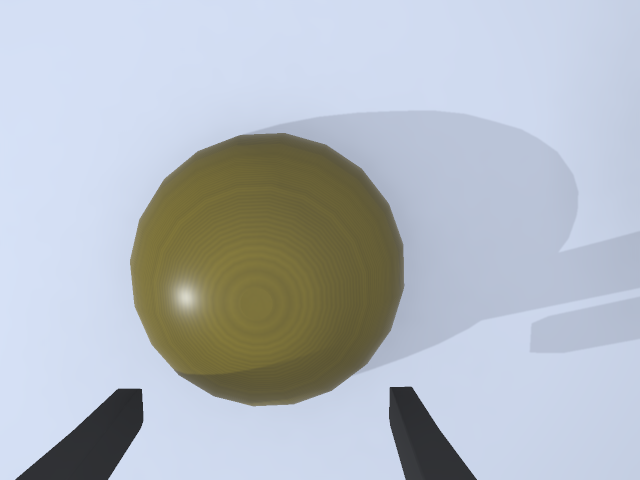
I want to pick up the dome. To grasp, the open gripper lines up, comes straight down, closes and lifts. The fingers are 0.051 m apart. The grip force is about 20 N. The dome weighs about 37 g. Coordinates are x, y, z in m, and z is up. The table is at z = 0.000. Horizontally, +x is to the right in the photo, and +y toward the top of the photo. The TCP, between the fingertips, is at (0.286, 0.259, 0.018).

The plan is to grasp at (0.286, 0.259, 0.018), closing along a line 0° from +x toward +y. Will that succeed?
No.
